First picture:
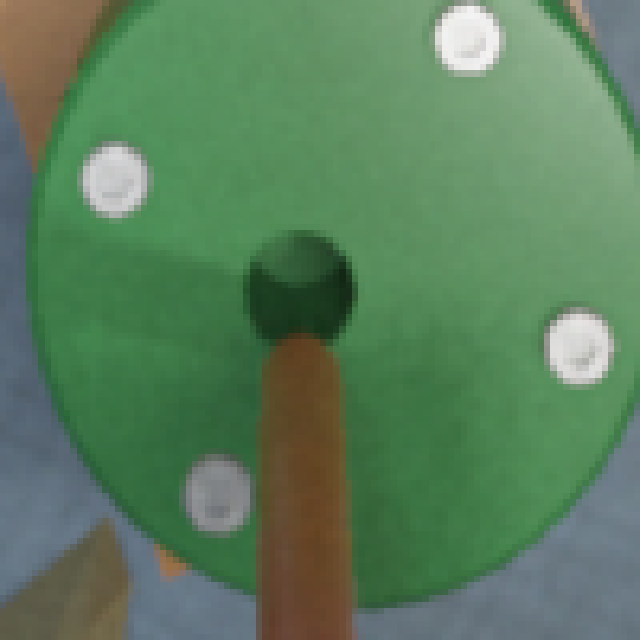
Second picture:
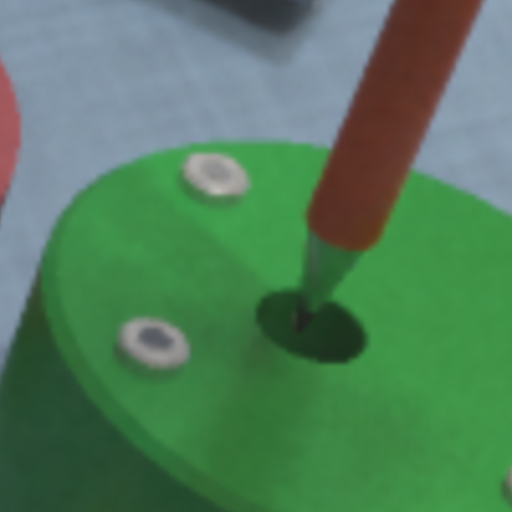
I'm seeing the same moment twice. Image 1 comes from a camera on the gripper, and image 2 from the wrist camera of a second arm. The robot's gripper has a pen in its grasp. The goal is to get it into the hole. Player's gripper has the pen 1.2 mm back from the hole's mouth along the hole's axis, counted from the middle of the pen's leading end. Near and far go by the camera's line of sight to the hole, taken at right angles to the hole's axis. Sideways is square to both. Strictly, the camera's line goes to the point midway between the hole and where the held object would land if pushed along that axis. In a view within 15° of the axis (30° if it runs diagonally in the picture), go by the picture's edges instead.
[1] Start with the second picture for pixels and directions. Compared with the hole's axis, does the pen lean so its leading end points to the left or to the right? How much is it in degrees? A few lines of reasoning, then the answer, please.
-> Leading end at (297, 330)
30 mm back along its center line: (405, 78)
If it were straight, that would be at (405, 78)
The difference has a component of 0.0 px to the right
At about 11.55 px/mm, that's 0.0 / 11.55 = 0.0 mm
Its rear end leans asin(0.0 / 30) = 0° that way
Final answer: 0 deg
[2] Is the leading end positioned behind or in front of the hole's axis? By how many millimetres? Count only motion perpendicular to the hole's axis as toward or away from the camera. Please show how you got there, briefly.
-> The second picture: leading end at (297, 330), hole at (311, 324)
The first picture: leading end at (300, 335), hole at (299, 292)
Let g be the gap along the axis, d the offset away from the second picture's camera, and s the offset to the right in the second picture
s ≈ -1.0 mm
In the second picture it looks -1.0 mm out along the axis: 0.81 g + 0.58 d = -1.0
In the first picture it looks 3.7 mm out along the axis: 0.26 g - 0.93 d - 0.26 s = 3.7
Solving: g = 1.2 mm, d = -3.4 mm
Final answer: 3.4 mm in front
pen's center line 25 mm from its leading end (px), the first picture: (302, 424)
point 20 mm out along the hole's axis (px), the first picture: (301, 358)
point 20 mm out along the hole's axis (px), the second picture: (381, 161)
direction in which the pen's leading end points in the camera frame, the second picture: [-0.16, 0.75, 0.64]
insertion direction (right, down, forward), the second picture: [-0.16, 0.75, 0.64]
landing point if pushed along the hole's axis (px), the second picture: (293, 339)
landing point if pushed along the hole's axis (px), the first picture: (300, 331)
